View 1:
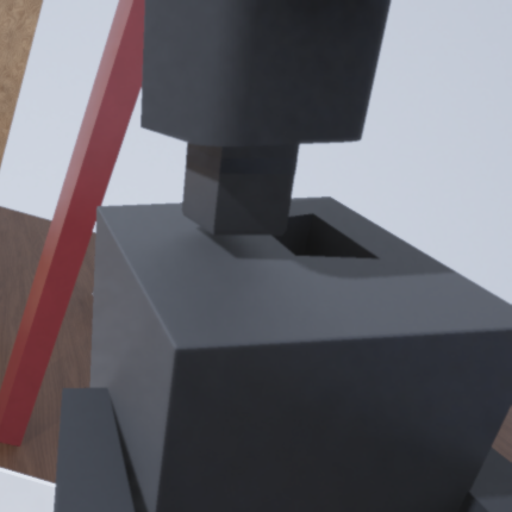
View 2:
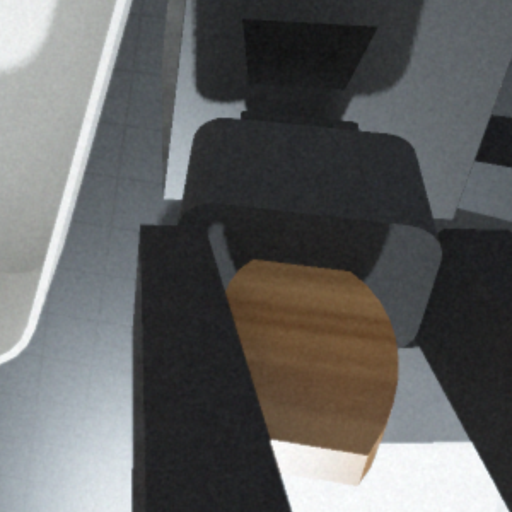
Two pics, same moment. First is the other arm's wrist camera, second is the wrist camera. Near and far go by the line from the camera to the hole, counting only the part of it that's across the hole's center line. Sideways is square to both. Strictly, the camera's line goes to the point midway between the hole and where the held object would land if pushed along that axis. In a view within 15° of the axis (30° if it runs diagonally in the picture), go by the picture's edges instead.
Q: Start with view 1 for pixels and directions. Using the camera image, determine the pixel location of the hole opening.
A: (308, 235)
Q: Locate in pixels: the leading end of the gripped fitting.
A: (226, 223)
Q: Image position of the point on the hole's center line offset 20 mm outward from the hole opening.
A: (352, 47)
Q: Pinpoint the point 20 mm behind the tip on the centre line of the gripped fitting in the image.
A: (249, 25)
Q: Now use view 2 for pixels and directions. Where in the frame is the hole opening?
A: (303, 55)
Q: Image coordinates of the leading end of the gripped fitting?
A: (294, 139)
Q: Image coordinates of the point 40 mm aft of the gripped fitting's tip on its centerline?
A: (301, 387)
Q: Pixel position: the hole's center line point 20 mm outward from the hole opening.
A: (329, 150)
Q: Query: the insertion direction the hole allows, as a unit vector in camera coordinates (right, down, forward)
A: [0.10, -0.58, 0.81]
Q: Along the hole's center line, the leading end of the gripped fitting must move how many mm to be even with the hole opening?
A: 2.2 mm
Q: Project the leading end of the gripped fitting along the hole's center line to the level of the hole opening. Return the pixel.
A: (292, 130)
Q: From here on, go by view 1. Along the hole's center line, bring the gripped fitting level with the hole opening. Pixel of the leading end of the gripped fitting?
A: (223, 241)
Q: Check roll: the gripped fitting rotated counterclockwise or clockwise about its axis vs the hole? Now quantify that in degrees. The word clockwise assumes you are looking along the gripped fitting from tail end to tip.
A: Counterclockwise, 1.5°
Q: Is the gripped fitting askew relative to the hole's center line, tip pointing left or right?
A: Right
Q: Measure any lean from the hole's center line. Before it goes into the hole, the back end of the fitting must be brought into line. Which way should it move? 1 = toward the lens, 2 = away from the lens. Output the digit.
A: 1
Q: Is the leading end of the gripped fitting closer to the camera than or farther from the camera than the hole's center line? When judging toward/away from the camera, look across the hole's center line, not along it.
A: Closer
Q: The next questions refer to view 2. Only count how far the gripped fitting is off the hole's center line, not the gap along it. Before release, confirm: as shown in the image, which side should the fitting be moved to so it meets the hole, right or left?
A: Right
